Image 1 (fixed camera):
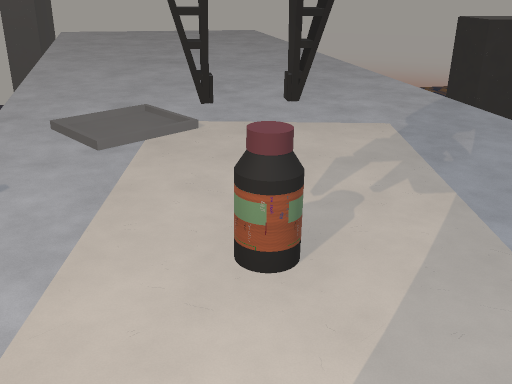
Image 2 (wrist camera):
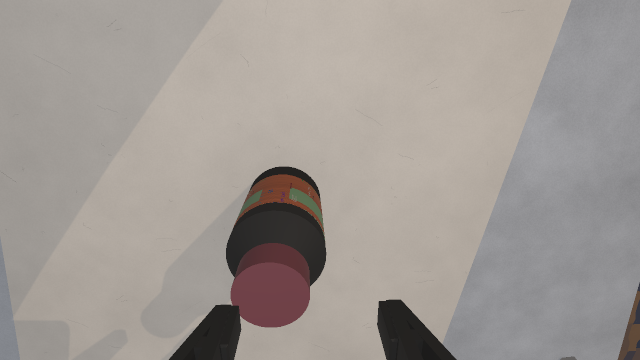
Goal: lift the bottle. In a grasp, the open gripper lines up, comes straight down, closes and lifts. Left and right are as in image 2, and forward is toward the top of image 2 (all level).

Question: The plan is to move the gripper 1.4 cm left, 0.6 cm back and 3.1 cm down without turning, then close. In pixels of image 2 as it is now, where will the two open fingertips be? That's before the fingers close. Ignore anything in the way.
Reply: (220, 271) and (325, 268)

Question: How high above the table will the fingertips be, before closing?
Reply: 7.2 cm

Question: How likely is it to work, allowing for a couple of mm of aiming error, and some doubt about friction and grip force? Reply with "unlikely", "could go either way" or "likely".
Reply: likely

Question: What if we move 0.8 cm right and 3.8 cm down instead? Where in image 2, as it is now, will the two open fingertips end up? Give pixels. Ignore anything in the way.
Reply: (278, 248) and (378, 245)

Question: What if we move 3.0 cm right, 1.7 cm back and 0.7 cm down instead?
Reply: (339, 339) and (458, 335)

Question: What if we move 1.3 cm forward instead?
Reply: (236, 279) and (380, 276)

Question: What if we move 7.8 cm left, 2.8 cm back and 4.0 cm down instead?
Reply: (79, 306) and (177, 303)
